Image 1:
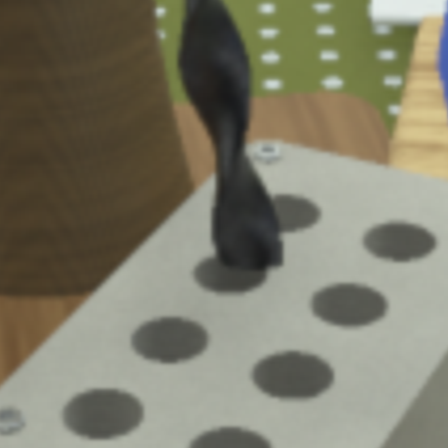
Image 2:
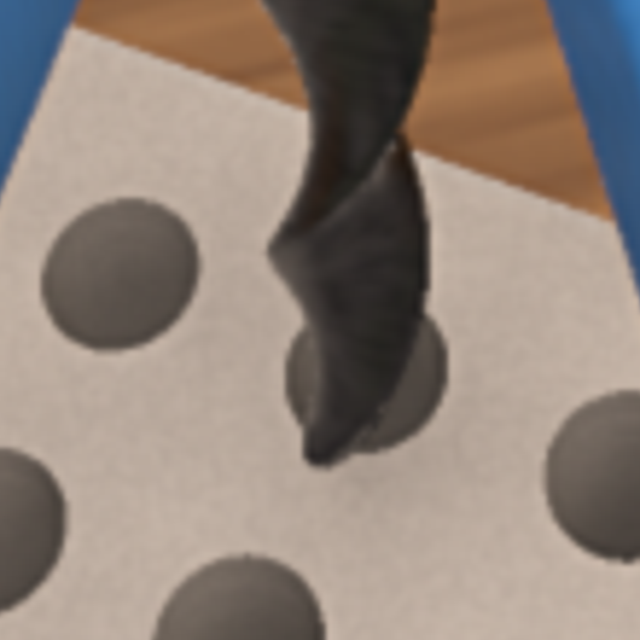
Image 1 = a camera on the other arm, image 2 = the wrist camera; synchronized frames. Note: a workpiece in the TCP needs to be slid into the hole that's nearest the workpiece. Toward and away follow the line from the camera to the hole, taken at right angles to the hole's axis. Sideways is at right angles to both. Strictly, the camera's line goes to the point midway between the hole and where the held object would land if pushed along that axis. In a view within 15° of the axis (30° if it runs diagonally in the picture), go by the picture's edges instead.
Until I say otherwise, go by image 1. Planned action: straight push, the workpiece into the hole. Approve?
No. Swing the workpiece's back end 9° right and 9° towards the camera, pivoting on its lower end. Move the workpiece 3.2 mm left and 0.8 mm away from the camera. Then slide it straight in.
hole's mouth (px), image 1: (230, 273)
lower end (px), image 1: (251, 263)
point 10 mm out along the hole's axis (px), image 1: (229, 216)
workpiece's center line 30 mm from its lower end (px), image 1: (215, 75)
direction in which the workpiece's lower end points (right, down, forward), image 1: [0.20, 0.94, 0.28]
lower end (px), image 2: (350, 404)
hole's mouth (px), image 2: (366, 370)
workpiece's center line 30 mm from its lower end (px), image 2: (347, 126)
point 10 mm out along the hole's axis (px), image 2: (342, 308)
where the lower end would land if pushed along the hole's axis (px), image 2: (355, 418)
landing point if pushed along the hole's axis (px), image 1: (251, 276)
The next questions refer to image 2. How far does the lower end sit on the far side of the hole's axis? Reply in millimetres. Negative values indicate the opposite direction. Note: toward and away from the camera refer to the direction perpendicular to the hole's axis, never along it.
-2.7
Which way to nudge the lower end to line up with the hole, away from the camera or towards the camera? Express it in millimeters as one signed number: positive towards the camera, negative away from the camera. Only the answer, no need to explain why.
-2.7
